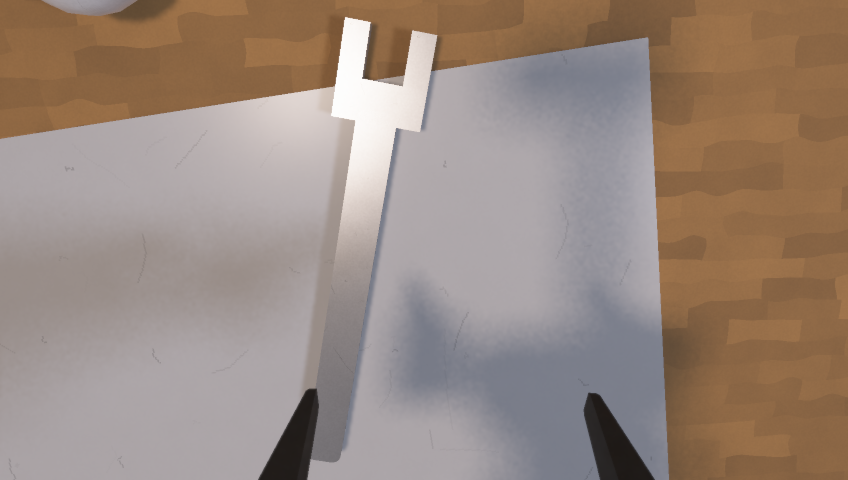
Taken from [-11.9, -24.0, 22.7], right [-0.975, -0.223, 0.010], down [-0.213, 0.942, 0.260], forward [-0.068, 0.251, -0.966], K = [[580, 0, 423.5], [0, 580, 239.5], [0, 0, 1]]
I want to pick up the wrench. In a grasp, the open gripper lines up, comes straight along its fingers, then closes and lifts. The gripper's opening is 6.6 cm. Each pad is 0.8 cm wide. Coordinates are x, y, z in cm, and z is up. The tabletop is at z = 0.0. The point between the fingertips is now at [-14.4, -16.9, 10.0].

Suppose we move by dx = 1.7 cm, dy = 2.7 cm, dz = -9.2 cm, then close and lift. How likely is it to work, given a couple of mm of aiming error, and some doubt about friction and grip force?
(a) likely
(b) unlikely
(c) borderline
c
